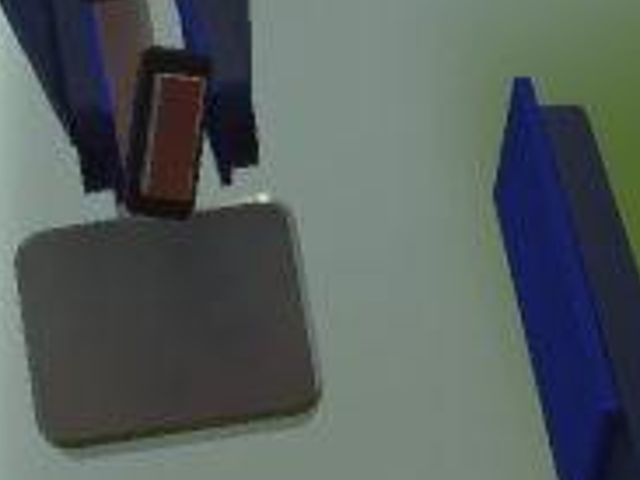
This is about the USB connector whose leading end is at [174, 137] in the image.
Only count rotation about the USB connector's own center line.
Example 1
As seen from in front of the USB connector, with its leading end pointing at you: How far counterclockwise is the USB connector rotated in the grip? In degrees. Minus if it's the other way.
-17

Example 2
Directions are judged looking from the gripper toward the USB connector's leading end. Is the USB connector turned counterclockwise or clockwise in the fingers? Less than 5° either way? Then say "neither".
Counterclockwise

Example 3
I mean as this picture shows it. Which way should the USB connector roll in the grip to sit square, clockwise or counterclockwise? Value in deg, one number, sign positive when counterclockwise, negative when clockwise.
17

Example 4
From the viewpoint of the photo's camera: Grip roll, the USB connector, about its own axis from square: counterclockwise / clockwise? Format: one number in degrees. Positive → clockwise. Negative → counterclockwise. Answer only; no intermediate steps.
17
